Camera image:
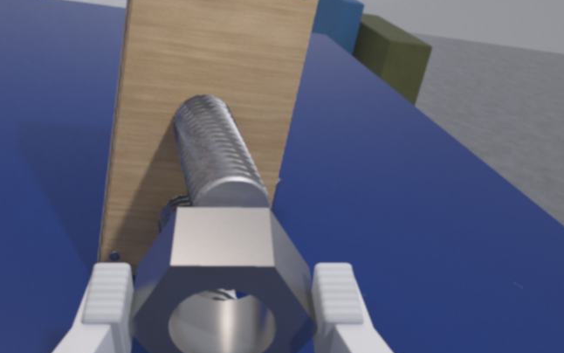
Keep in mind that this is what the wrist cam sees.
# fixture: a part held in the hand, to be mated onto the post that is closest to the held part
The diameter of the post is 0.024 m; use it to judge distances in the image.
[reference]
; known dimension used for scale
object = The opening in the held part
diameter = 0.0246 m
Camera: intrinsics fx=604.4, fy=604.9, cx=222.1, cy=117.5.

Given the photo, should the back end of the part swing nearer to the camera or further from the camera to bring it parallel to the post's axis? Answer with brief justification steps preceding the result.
Leading end at (223,266)
20 mm back along its center line: (222,327)
If it were straight, that would be at (237,319)
The difference has a component of 4.7 px further from the camera
At about 3.39 px/mm, that's 4.7 / 3.39 = 1.4 mm
Its back end leans asin(1.4 / 20) = 4° that way, so its leading end points nearer to the camera
Answer: nearer
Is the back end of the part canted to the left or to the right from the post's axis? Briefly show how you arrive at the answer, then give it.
Leading end at (223,266)
20 mm back along its center line: (222,327)
If it were straight, that would be at (237,319)
The difference has a component of 16.6 px to the left
At about 4.37 px/mm, that's 16.6 / 4.37 = 3.8 mm
Its back end leans asin(3.8 / 20) = 11° that way, so its leading end points to the right
Answer: left
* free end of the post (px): (232,213)
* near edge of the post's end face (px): (223,182)
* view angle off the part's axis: 43 degrees
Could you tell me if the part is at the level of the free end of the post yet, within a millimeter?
no
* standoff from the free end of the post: 21.5 mm
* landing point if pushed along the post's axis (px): (211,221)
